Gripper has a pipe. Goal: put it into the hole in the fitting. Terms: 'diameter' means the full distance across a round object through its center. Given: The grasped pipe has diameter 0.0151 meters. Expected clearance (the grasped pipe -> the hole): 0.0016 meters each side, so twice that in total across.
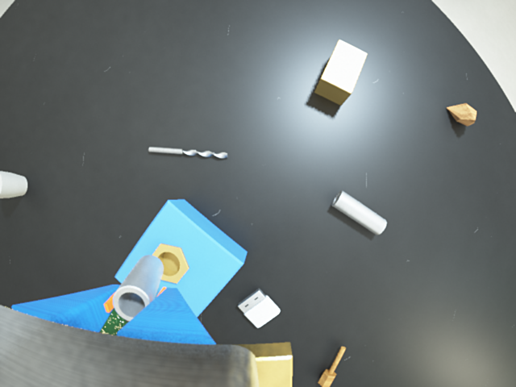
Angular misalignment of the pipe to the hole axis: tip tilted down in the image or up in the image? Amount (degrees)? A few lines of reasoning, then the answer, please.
Tip at (150, 268)
30 mm back along its center line: (140, 287)
If it were straight, that would be at (123, 285)
The difference has a component of 1.2 px down in the image
At about 2.14 px/mm, that's 1.2 / 2.14 = 0.6 mm
Its tail end leans asin(0.6 / 30) = 1° that way, so its tip points up in the image
=> 1° up
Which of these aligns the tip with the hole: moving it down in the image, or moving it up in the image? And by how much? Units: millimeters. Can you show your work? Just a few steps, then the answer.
Tip at (150, 268), hole at (168, 264)
Gap along the axis ≈ 45.7 mm
Pushed straight in, it lands at (176, 251)
Its miss has a component of 13.0 px up in the image
Scale that way ≈ 1.36 px/mm
Offset = 13.0 / 1.36 = 9.6 mm
=> 9.6 mm down
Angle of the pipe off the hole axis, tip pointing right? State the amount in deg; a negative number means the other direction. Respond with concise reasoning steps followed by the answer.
Tip at (150, 268)
30 mm back along its center line: (140, 287)
If it were straight, that would be at (123, 285)
The difference has a component of 15.7 px right
At about 1.96 px/mm, that's 15.7 / 1.96 = 8.0 mm
Its tail end leans asin(8.0 / 30) = 15° that way, so its tip points left
=> -15
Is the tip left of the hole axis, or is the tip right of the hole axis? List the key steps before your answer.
Tip at (150, 268), hole at (168, 264)
Gap along the axis ≈ 45.7 mm
Pushed straight in, it lands at (176, 251)
Its miss has a component of 9.0 px right
Scale that way ≈ 1.31 px/mm
Offset = 9.0 / 1.31 = 6.9 mm
=> Right
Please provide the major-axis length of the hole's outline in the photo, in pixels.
25
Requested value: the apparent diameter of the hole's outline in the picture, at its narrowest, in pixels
22
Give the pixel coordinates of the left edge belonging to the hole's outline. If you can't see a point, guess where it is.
(156, 263)
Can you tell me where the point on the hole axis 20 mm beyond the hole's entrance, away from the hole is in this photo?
(157, 271)
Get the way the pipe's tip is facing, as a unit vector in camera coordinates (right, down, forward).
[-0.25, -0.01, 0.97]
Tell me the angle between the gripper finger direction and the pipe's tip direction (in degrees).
17
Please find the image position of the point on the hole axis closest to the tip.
(140, 283)
